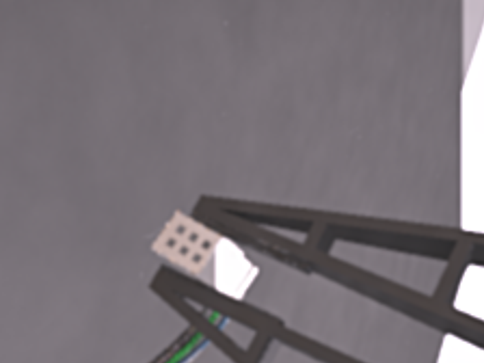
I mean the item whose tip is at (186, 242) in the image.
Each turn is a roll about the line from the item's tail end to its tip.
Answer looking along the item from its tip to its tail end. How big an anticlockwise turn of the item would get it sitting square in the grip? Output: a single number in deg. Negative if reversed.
6
